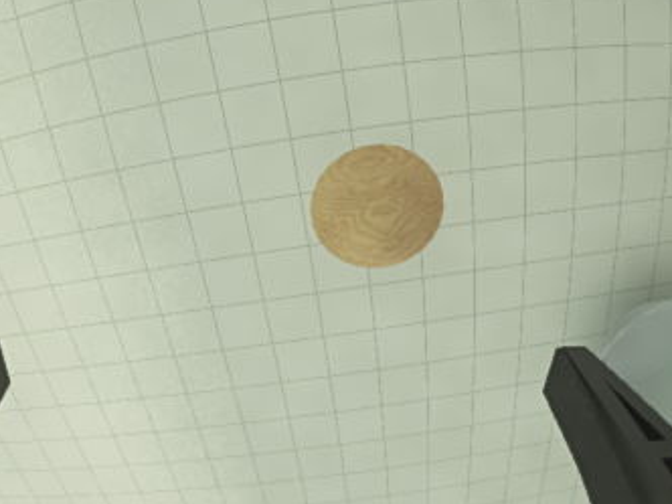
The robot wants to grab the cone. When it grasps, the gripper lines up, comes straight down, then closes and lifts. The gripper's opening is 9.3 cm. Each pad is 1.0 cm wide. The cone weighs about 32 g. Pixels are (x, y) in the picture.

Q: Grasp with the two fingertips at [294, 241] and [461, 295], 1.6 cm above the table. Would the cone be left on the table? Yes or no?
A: Yes
